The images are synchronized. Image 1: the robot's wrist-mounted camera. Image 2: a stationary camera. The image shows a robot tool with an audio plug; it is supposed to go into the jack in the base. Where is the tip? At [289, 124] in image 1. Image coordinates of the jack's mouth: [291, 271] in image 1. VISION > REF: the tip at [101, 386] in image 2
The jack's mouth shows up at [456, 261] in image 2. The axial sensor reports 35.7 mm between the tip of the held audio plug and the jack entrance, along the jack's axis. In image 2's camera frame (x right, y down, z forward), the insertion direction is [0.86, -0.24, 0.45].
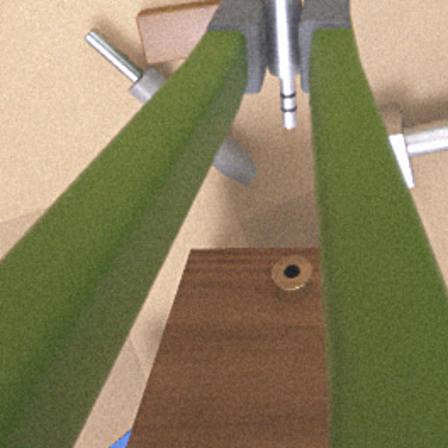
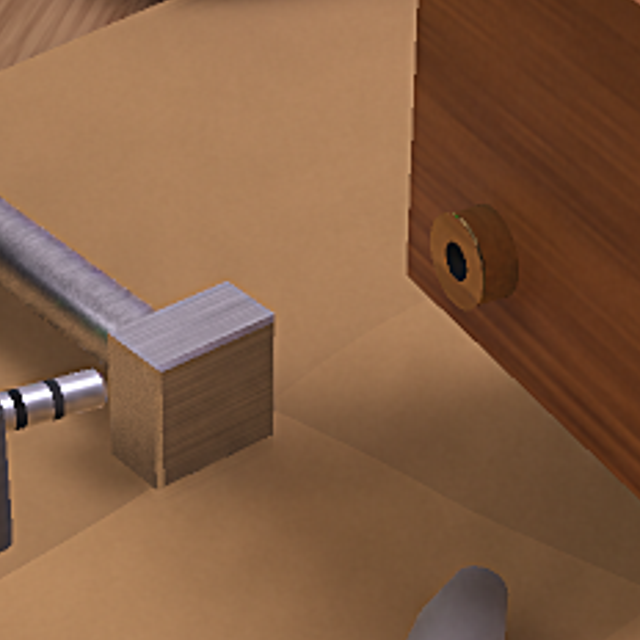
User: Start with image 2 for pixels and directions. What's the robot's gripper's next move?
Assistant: Move the audio plug 2 mm toward the top of the picture and 2 mm to the near side. Then push it straight in.
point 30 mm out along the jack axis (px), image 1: [286, 156]
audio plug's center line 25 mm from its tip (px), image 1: [284, 21]
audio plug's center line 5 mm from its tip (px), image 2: [48, 400]
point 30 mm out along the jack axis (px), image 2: [163, 346]
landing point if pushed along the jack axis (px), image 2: [451, 284]
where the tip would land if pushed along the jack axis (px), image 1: [296, 261]
